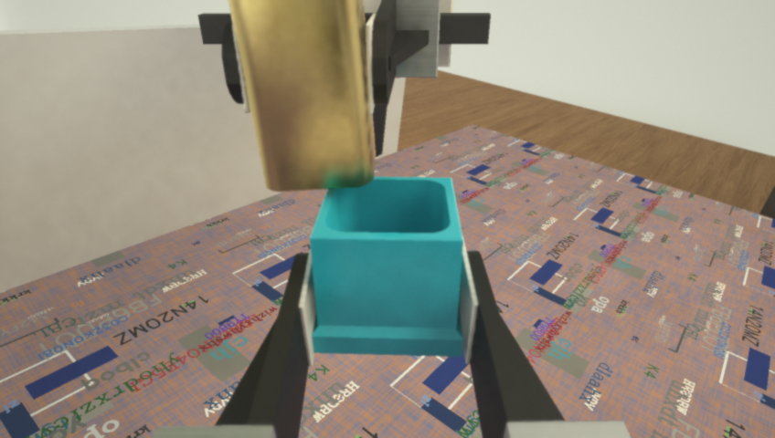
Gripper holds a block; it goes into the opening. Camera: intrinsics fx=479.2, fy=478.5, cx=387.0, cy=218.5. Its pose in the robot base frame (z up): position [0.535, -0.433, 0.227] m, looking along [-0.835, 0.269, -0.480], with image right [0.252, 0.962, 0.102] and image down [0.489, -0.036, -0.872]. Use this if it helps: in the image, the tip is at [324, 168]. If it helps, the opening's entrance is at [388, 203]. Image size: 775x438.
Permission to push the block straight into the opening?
No. Tilt the block's back end 3° to the right, pivoting on its tip. Turn it 3° clockwise, as seen from its back end. Shift the block 14.6 mm to the right and 15.8 mm toward the viewer. Then guide it straight in.
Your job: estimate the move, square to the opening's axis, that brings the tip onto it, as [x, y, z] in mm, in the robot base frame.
[18.1, 11.4, 1.7]
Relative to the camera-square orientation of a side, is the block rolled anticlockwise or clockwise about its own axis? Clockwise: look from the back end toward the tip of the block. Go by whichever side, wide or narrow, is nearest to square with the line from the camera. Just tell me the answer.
Clockwise
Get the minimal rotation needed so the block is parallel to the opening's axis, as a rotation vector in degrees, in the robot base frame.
[-3, 1, 0]
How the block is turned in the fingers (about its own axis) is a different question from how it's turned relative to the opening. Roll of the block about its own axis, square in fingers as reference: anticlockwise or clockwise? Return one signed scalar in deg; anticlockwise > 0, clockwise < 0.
3
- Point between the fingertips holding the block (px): [304, 71]
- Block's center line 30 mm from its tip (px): [306, 39]
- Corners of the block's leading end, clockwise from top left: [284, 154], [374, 148], [372, 186], [264, 192]
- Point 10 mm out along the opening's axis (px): [388, 160]
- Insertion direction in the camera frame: [0.01, 0.88, 0.48]
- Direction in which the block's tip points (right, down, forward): [0.06, 0.88, 0.48]
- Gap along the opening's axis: 2.1 mm
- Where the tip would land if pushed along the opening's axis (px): [324, 176]
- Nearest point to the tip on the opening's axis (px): [388, 194]
